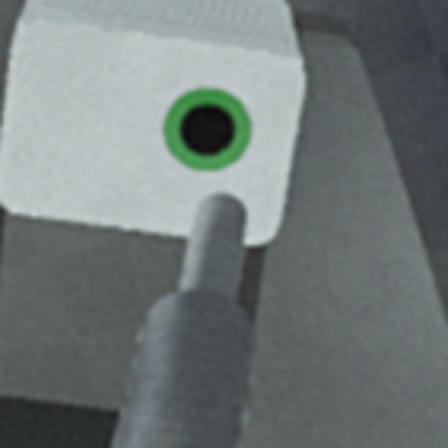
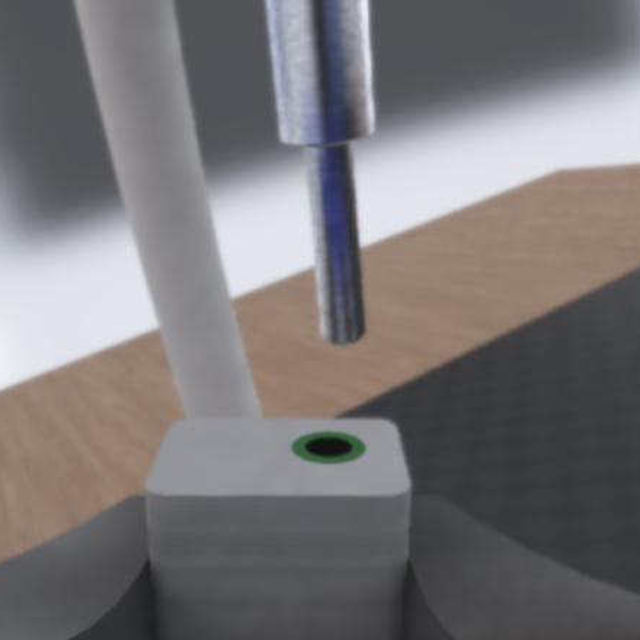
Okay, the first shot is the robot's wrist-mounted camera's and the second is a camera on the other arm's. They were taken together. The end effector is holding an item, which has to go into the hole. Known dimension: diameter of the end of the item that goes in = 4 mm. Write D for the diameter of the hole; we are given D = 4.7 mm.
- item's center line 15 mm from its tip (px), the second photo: (330, 172)
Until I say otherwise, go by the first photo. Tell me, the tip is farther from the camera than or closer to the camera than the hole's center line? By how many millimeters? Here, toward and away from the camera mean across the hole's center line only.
2.5 mm farther
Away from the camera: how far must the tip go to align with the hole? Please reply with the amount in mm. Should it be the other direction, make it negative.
-2.5
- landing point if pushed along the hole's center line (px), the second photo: (342, 457)
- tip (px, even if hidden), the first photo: (222, 212)
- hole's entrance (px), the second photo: (328, 447)
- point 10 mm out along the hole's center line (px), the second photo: (329, 350)
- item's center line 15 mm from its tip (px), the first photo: (203, 316)
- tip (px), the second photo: (344, 339)
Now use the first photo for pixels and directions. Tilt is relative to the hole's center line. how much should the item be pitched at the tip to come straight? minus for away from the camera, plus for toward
-5.2°
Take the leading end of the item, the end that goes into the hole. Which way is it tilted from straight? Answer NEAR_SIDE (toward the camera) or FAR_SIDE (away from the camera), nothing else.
NEAR_SIDE
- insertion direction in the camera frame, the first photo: [0.00, -0.33, 0.94]
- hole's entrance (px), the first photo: (207, 129)
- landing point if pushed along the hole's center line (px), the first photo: (218, 158)
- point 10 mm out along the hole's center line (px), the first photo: (209, 173)
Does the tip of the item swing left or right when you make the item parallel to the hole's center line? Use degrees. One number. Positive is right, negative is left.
-6.6
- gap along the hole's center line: 11.8 mm
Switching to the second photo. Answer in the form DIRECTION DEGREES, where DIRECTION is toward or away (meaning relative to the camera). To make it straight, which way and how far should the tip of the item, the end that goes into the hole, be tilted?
toward 6.6
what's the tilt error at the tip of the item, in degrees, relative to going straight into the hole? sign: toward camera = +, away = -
-6.6°
